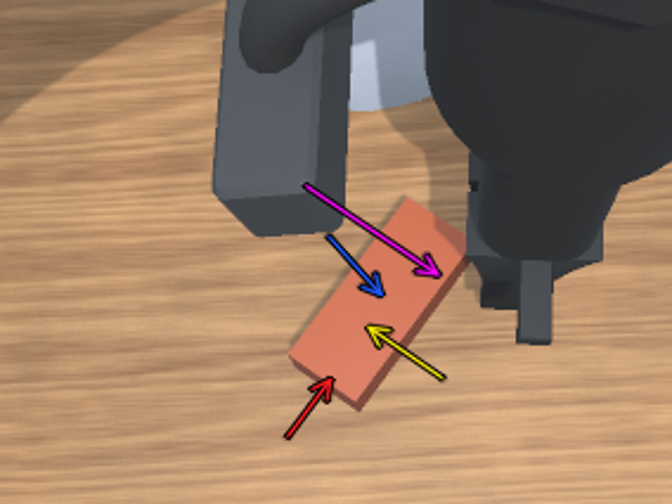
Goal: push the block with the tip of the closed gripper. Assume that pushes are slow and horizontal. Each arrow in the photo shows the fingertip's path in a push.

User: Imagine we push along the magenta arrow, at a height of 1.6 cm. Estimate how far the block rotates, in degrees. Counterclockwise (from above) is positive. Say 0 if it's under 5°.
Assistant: -46
